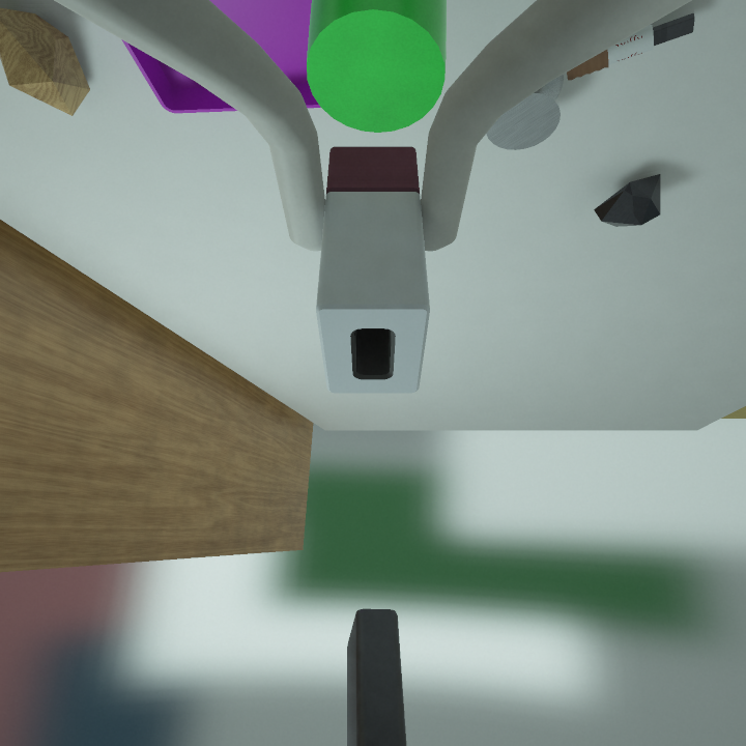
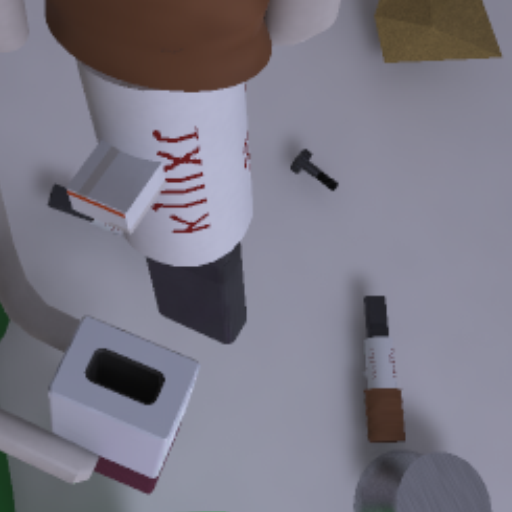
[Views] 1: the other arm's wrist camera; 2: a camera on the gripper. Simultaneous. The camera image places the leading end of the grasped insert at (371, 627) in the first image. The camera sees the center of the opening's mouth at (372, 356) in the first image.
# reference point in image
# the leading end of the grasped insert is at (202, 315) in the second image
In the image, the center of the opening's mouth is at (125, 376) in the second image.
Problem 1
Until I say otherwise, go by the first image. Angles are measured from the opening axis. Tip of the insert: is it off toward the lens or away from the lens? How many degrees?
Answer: Away from the lens, 13°
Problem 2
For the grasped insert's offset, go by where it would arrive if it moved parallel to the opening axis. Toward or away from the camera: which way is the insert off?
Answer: Away from the camera
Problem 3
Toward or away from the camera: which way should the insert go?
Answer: Toward the camera
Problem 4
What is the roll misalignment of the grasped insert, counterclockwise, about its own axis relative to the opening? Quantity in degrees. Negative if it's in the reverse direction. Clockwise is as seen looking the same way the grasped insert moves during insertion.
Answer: -8
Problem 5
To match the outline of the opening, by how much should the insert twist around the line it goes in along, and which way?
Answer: Anticlockwise, 8°.
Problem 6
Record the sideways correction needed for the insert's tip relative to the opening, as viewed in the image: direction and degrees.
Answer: Right, 2°
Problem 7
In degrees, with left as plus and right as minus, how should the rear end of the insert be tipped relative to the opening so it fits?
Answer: +2°
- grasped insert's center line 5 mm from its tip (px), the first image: (372, 680)
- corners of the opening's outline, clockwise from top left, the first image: (354, 331), (391, 331), (389, 377), (356, 377)
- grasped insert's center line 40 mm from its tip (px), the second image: (160, 58)
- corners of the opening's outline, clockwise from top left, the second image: (99, 349), (163, 376), (151, 404), (86, 376)
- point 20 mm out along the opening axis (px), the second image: (132, 321)
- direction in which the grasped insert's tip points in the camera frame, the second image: [0.13, 0.50, 0.86]
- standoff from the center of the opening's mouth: 30 mm
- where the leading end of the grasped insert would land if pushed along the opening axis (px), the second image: (177, 399)
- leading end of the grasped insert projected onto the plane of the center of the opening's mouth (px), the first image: (371, 389)
